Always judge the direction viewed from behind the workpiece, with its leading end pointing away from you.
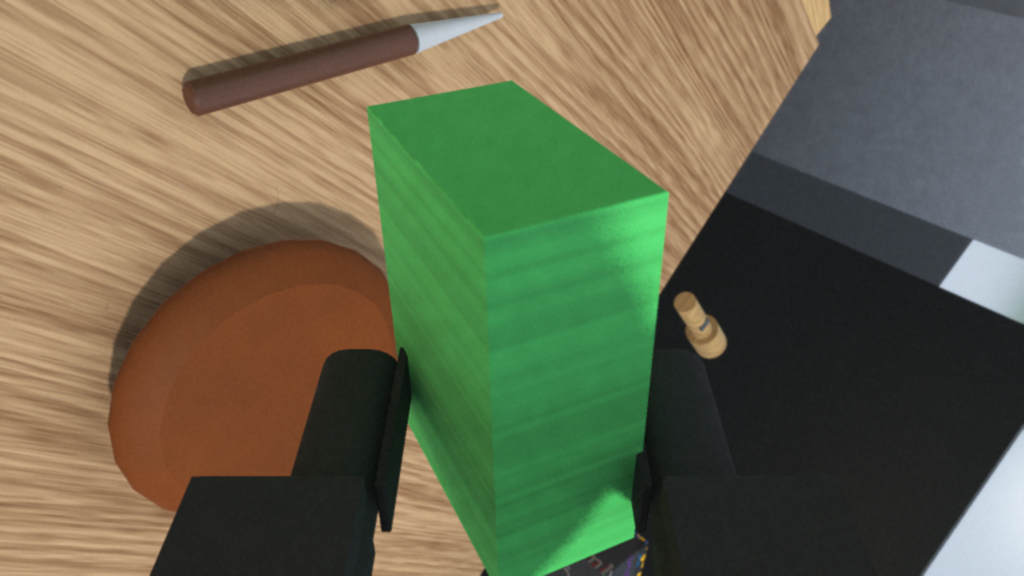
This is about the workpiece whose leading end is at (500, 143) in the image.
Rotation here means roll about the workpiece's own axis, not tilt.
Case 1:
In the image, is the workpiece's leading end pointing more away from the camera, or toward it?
Toward
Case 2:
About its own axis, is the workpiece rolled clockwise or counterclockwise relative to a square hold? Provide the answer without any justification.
Clockwise
